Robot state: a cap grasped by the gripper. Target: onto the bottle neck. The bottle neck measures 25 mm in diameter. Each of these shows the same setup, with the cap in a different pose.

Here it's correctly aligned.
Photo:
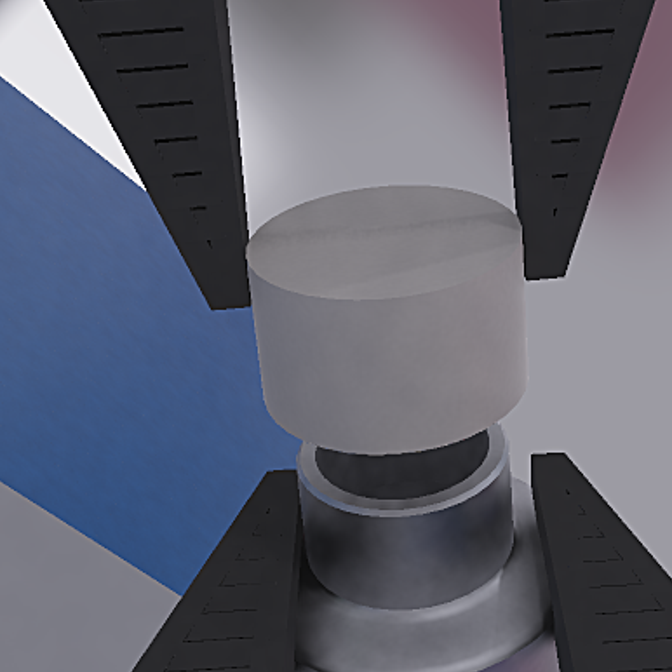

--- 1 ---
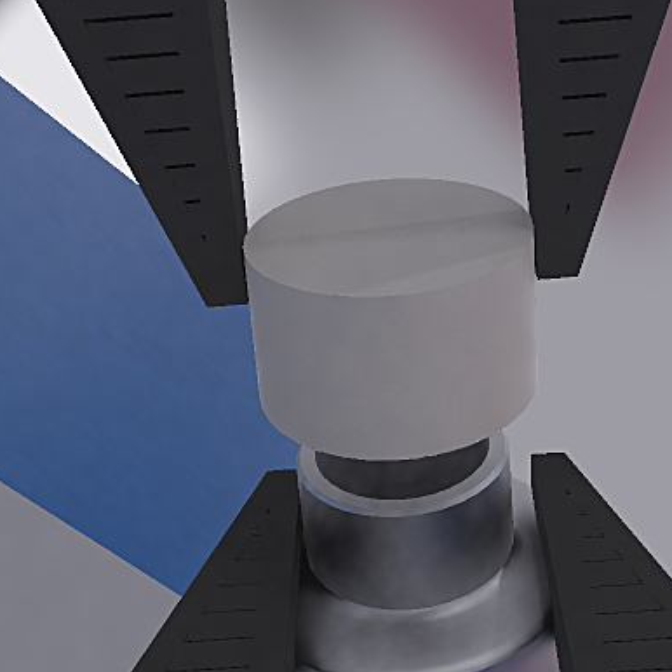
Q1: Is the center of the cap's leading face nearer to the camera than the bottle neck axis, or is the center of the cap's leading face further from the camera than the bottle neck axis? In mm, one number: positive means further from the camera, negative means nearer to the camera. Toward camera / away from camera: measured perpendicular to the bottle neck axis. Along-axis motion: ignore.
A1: -5.5

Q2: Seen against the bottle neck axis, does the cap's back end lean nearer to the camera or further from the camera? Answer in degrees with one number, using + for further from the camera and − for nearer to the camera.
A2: 0
